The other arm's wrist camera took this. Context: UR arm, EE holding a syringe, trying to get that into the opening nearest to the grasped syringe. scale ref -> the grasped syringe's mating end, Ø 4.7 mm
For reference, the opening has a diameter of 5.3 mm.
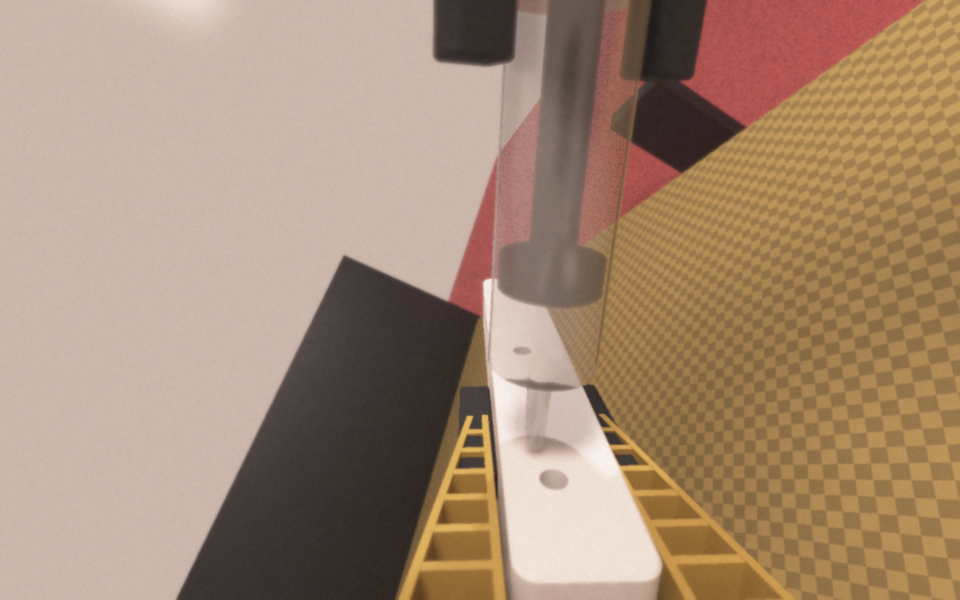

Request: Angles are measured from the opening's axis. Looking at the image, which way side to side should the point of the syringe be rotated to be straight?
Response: Right

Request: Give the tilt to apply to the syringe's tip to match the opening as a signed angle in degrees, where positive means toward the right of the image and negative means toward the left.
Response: +2.4°

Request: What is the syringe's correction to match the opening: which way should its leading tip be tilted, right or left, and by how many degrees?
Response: Right, 2.4 degrees

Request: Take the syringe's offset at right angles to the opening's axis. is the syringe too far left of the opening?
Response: yes

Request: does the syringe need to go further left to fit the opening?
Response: no

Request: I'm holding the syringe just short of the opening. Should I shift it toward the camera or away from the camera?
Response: I should shift it toward the camera.

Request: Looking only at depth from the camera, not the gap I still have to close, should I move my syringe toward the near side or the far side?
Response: Toward the near side.

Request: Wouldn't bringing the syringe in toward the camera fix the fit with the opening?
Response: Yes
